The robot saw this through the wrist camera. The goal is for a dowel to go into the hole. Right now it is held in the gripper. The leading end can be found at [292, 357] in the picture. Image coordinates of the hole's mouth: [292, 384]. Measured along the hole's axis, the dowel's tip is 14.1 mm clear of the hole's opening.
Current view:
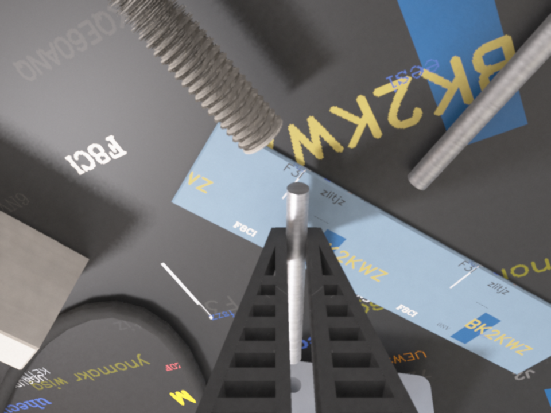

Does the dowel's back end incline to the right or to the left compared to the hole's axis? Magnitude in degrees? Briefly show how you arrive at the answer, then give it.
Leading end at [292, 357]
50 mm back along its center line: [296, 247]
If it were straight, that would be at [301, 253]
The difference has a component of 6.0 px to the left
At about 3.57 px/mm, that's 6.0 / 3.57 = 1.7 mm
Its back end leans asin(1.7 / 50) = 2° that way, so its leading end points to the right
Final answer: Left, 2°

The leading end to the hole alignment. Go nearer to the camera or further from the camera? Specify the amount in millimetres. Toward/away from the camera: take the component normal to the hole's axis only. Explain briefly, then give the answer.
Leading end at [292, 357], hole at [292, 384]
Gap along the axis ≈ 14.1 mm
Pushed straight in, it lands at [290, 379]
Its miss has a component of 5.0 px further from the camera
Scale that way ≈ 2.52 px/mm
Offset = 5.0 / 2.52 = 2.0 mm
Final answer: Nearer, 2.0 mm

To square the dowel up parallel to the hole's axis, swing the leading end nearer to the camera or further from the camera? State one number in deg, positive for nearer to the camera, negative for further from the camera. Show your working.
If it were straight, the dowel would be seen about 34° from end-on
It's seen about 36° from end-on
Its back end leans 36 - 34 = 2° further from the camera, so its leading end points nearer to the camera
Final answer: -2
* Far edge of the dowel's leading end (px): [293, 349]
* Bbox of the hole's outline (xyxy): [284, 377, 301, 393]
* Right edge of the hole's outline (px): [301, 385]
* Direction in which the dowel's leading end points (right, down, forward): [0.00, 0.80, 0.60]
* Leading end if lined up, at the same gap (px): [294, 362]
